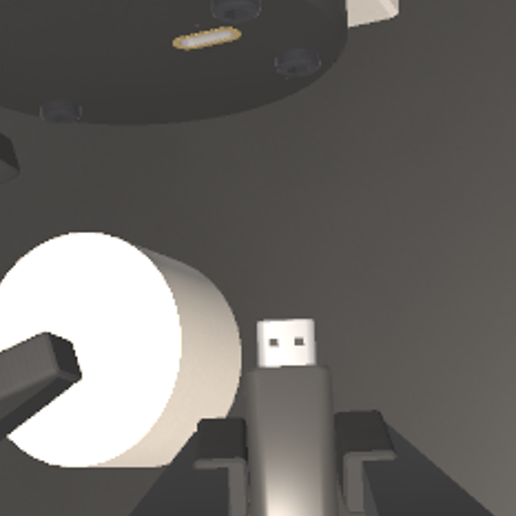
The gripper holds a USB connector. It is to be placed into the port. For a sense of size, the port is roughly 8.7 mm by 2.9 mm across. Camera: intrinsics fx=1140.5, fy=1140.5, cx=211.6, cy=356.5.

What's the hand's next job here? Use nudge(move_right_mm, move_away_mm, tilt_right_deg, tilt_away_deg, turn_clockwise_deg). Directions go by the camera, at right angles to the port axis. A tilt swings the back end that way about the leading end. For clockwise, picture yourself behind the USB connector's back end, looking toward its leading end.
nudge(-9.6, -2.2, 0, 0, -23)
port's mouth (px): (206, 38)
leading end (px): (285, 320)
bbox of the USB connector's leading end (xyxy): [256, 318, 313, 322]
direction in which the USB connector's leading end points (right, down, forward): [-0.04, -0.99, 0.12]
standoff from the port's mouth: 42 mm
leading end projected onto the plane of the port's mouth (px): (271, 40)
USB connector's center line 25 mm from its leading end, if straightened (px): (293, 494)
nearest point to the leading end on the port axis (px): (218, 321)
